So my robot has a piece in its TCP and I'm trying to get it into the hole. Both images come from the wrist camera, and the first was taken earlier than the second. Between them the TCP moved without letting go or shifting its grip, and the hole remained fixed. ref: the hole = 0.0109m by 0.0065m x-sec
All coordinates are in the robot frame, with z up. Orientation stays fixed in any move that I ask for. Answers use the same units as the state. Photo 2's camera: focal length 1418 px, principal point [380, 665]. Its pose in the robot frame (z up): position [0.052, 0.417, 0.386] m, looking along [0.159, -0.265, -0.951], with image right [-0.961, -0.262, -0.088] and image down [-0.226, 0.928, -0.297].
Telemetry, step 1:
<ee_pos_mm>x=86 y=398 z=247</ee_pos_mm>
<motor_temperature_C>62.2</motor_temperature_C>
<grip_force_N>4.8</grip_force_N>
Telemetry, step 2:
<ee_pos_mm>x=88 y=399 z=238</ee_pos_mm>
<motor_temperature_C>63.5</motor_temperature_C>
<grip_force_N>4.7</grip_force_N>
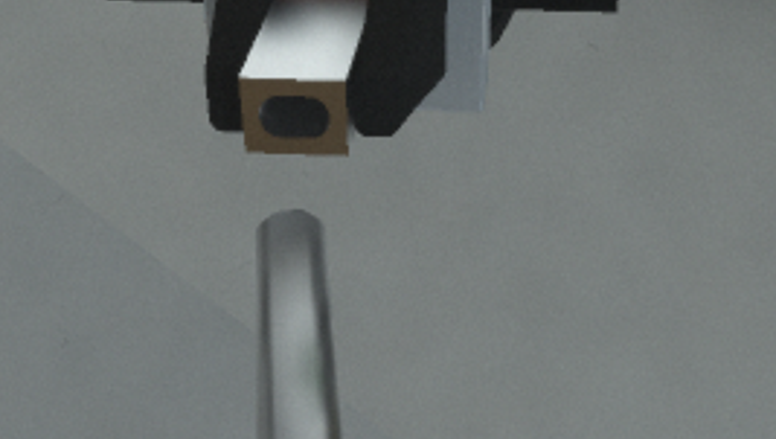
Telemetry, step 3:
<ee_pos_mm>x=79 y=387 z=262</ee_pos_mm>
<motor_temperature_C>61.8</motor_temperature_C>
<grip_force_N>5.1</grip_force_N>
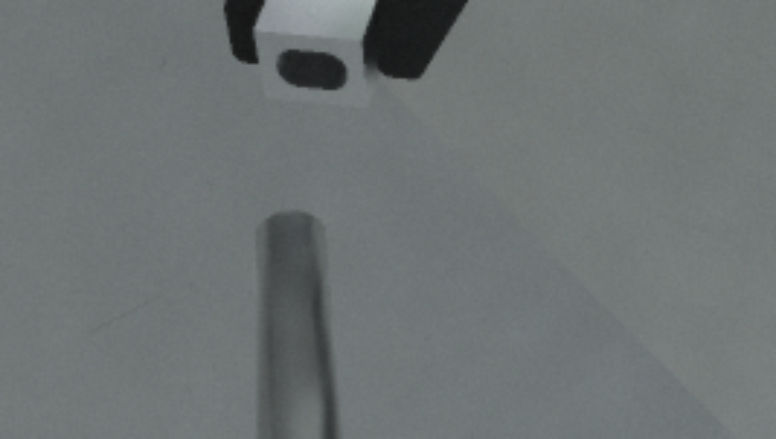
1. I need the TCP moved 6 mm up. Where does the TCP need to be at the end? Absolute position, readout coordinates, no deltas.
x=79 y=387 z=268
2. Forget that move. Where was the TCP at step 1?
x=86 y=398 z=247
